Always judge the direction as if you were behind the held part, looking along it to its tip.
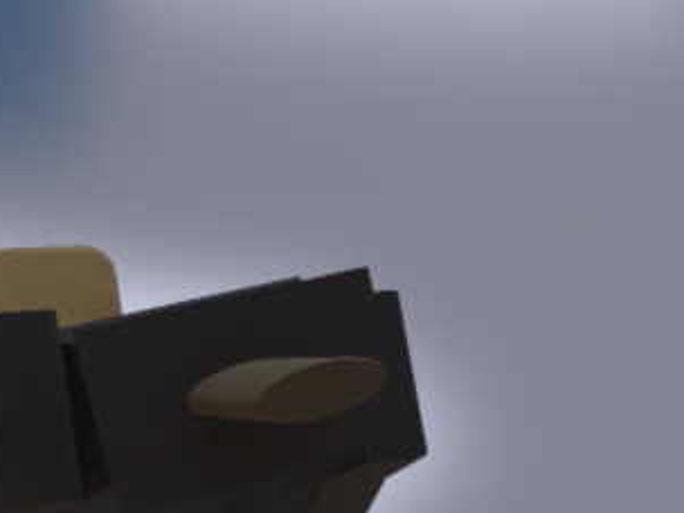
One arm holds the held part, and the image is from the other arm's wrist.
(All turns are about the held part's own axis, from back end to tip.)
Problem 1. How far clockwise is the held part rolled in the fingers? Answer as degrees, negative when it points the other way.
+9
